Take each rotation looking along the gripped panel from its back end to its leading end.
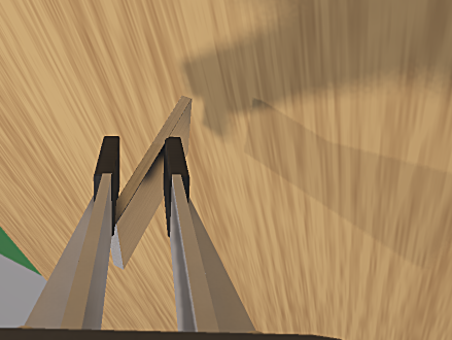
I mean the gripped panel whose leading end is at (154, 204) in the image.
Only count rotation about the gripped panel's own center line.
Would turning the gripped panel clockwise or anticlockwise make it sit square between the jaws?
anticlockwise
